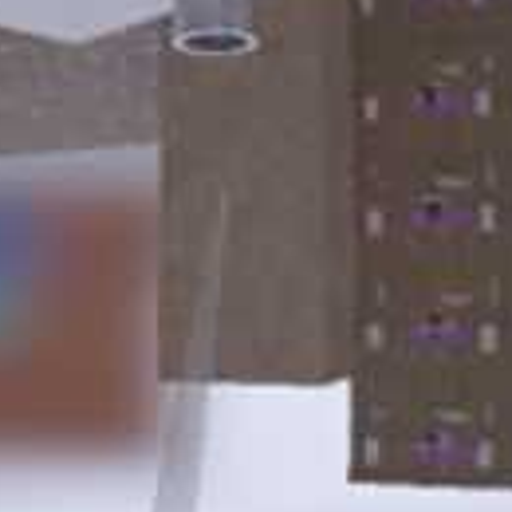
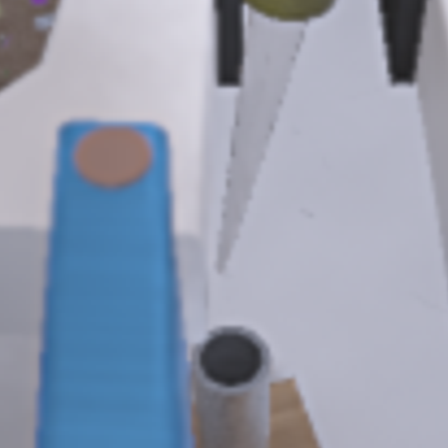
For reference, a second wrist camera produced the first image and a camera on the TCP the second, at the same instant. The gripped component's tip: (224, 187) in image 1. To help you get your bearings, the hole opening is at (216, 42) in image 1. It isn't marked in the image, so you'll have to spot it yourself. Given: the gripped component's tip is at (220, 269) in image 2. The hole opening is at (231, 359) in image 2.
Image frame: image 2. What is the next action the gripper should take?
Tilt the gripped component's back end 8 deg to the left, pivoting on its leading end. Move the gripped component 3.8 mm nearer to the camera. Then slide it straight in.
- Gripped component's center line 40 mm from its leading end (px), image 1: (183, 453)
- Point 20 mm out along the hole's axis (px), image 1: (216, 175)
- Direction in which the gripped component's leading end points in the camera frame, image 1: [0.15, -0.99, 0.05]
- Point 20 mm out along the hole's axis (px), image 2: (228, 295)
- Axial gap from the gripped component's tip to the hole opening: 21.2 mm
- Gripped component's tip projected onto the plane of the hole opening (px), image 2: (223, 339)
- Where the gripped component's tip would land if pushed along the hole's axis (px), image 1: (223, 49)
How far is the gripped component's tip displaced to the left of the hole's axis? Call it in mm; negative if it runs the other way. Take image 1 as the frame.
-1.1
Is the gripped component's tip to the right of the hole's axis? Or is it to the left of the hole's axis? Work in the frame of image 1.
Right
